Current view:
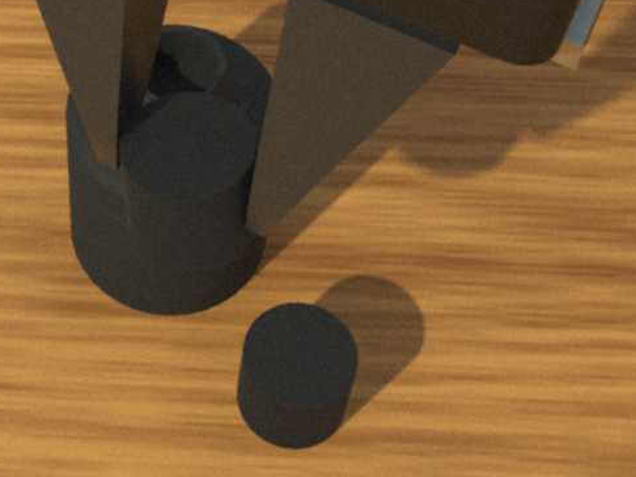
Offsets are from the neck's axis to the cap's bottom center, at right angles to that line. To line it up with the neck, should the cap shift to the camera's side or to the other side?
the other side

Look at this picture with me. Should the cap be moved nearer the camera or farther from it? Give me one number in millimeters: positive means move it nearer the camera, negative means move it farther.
-45 mm

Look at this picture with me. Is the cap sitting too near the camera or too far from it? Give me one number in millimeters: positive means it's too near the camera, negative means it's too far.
+45 mm

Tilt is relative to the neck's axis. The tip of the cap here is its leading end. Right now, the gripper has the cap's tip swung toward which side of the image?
Right

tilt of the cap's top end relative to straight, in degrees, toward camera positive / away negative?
-7°

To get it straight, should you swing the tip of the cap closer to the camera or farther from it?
farther

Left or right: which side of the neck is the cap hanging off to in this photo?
right

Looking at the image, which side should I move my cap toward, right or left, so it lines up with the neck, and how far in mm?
Left, 5 mm

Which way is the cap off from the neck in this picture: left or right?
right
